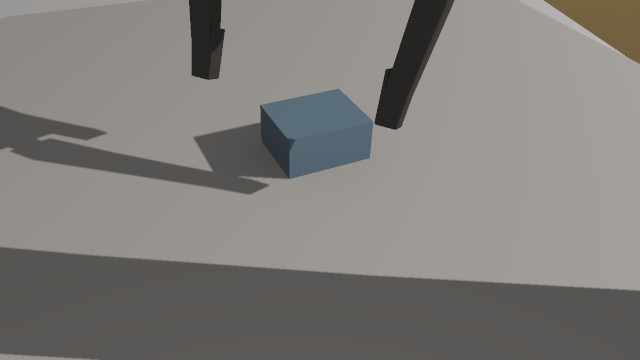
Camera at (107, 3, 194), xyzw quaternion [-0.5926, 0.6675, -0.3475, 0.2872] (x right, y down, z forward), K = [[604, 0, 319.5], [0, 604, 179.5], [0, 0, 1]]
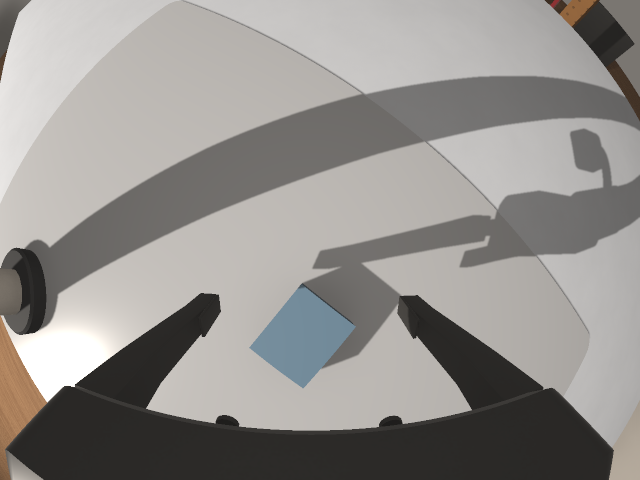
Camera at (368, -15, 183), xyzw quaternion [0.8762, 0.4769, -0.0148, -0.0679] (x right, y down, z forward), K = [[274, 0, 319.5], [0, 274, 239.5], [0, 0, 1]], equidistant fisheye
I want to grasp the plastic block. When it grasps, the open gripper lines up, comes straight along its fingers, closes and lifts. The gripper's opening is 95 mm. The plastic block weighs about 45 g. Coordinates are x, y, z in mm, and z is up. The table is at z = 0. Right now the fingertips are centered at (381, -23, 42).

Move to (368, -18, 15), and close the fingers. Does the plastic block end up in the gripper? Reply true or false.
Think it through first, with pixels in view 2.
Open fingertips: (229, 277) and (381, 279)
Their height above the table: 15 mm
Way in: clear.
The fingers overlap it by 11 mm from their tips.
They meet a corner or a slope.
That's too steep for friction to hold.
Answer: false
